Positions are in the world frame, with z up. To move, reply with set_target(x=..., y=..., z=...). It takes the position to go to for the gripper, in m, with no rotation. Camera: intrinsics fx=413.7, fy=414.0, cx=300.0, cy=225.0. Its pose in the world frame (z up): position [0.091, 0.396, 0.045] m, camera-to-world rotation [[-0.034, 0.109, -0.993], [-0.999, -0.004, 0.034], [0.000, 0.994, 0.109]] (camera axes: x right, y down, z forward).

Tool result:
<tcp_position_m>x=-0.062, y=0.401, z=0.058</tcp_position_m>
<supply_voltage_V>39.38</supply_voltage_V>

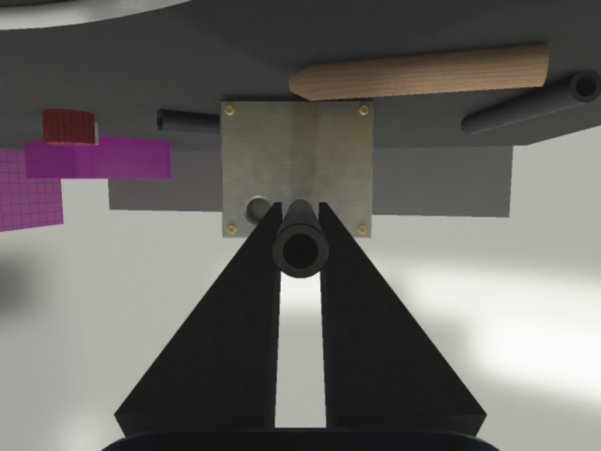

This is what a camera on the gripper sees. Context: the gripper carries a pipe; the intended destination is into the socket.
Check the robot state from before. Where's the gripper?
x=-0.062, y=0.401, z=0.058
